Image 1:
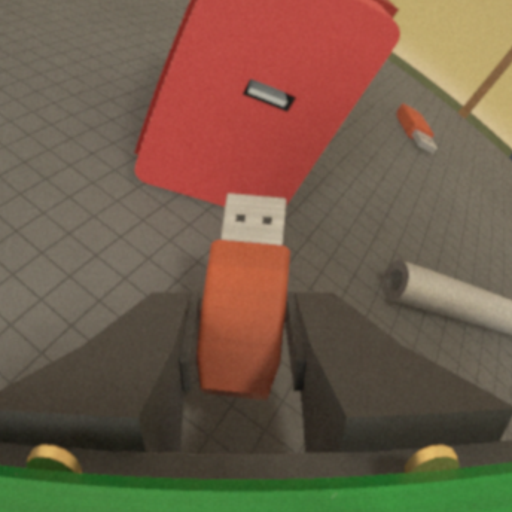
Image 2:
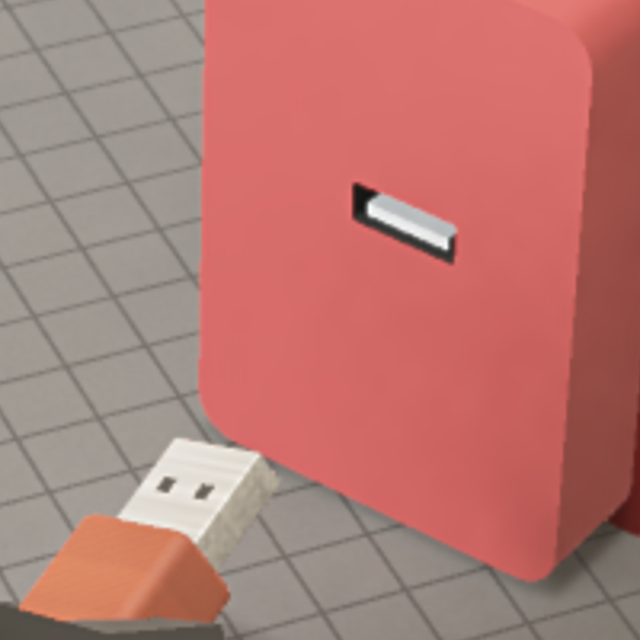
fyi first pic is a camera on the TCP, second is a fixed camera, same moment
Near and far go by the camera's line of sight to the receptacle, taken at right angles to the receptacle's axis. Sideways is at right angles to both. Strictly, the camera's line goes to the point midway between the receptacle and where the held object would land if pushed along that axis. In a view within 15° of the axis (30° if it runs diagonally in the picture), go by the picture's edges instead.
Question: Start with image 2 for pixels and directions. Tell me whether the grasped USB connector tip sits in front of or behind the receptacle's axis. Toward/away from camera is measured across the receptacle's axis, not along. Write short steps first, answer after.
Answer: Image 2: tip at [228, 459], receptacle at [403, 223]
Image 1: tip at [256, 201], receptacle at [269, 95]
Let g be the gap along the axis, d the offset away from image 2's camera, and s the offset downward in image 2
s ≈ 6.4 mm
In image 2 it looks 27.5 mm out along the axis: 0.74 g + 0.67 d - 0.01 s = 27.5
In image 1 it looks -4.8 mm across the axis (right is positive): -0.91 d + 0.41 s = -4.8
Solving: g = 29.9 mm, d = 8.2 mm
So: Behind
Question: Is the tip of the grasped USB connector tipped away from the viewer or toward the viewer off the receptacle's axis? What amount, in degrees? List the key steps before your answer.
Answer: If it were straight, the grasped USB connector would be seen about 51° from end-on
It's seen about 67° from end-on
Its tail end leans 67 - 51 = 16° away from the viewer, so its tip points toward the viewer
So: 16° toward
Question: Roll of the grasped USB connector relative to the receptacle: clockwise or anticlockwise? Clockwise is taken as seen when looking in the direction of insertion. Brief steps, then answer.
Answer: Across its tip, its midline runs from [217, 443] to [240, 474]
Matched to the receptacle, that would run from [224, 446] to [233, 471]
So it's rolled about 23° anticlockwise
So: Anticlockwise
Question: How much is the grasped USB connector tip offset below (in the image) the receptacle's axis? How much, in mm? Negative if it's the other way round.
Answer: 6.4
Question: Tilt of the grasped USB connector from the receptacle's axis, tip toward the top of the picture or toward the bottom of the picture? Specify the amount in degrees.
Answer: 12° up
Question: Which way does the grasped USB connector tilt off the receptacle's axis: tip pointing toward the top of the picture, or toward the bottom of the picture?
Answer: Up
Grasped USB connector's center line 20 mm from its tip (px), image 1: [246, 290]
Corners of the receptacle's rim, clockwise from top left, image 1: [250, 78], [296, 97], [287, 112], [241, 94]
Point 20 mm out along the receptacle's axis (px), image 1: [273, 137]
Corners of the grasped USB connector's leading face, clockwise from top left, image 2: [175, 436], [260, 451], [283, 482], [198, 466]
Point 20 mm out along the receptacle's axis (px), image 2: [285, 323]
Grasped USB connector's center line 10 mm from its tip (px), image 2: [172, 537]
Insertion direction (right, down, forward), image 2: [0.59, -0.48, 0.65]
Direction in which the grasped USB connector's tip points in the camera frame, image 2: [0.54, -0.73, 0.42]
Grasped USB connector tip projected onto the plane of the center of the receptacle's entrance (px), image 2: [404, 307]
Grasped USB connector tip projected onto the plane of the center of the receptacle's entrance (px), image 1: [253, 128]
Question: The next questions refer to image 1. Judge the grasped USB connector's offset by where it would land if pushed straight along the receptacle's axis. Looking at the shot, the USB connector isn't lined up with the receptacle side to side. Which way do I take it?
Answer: Right
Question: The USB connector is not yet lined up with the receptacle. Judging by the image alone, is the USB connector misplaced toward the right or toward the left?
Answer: Toward the left
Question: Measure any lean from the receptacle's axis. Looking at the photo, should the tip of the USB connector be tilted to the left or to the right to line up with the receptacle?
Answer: To the left.
